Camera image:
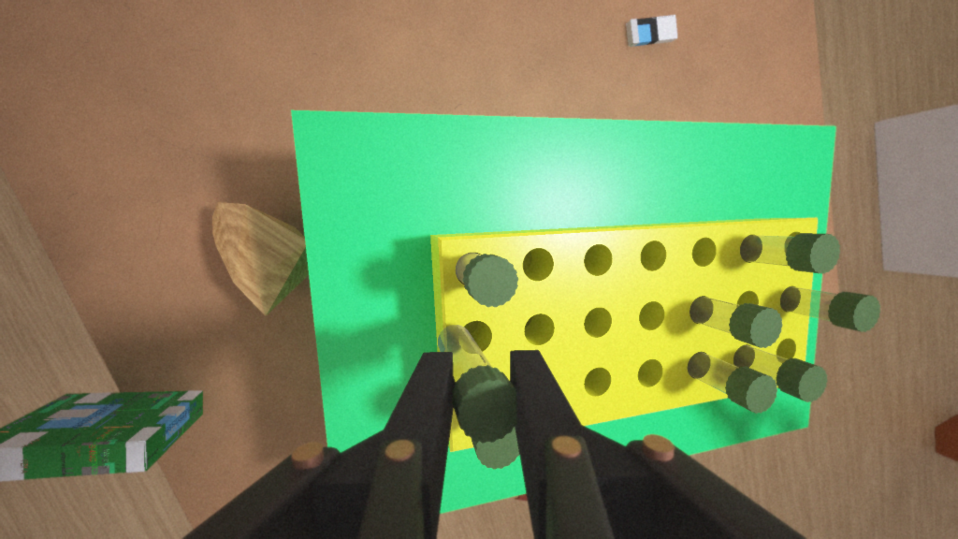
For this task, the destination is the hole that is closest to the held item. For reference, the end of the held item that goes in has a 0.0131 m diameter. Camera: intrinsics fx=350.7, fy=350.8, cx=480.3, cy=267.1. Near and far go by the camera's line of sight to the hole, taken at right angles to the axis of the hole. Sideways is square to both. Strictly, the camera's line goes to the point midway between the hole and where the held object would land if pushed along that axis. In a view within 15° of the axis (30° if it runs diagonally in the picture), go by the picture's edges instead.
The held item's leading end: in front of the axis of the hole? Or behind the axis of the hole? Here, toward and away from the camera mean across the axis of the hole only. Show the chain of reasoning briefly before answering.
Leading end at (453, 339), hole at (475, 337)
Gap along the axis ≈ 2.1 mm
Pushed straight in, it lands at (453, 338)
Its miss has a component of 11.5 px toward the viewer
Scale that way ≈ 2.33 px/mm
Offset = 11.5 / 2.33 = 4.9 mm
Answer: In front
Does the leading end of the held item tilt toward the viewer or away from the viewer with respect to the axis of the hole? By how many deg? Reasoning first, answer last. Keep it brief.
If it were straight, the held item would be seen about 21° from end-on
It's seen about 21° from end-on
Its tail end leans 21 - 21 = 0°
Answer: 0°
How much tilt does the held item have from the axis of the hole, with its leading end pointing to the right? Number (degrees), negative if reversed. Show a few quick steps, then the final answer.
Leading end at (453, 339)
50 mm back along its center line: (485, 402)
If it were straight, that would be at (486, 402)
The difference has a component of 0.2 px to the left
At about 3.94 px/mm, that's 0.2 / 3.94 = 0.1 mm
Its tail end leans asin(0.1 / 50) = 0° that way
Answer: 0
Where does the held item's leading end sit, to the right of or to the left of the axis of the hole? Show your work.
Leading end at (453, 339), hole at (475, 337)
Gap along the axis ≈ 2.1 mm
Pushed straight in, it lands at (453, 338)
Its miss has a component of 19.8 px to the left
Scale that way ≈ 2.5 px/mm
Offset = 19.8 / 2.5 = 7.9 mm
Answer: Left
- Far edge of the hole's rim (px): (483, 350)
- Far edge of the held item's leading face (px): (461, 351)
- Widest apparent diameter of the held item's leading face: 30 px
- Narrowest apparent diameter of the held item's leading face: 28 px
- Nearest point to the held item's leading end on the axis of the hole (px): (476, 338)
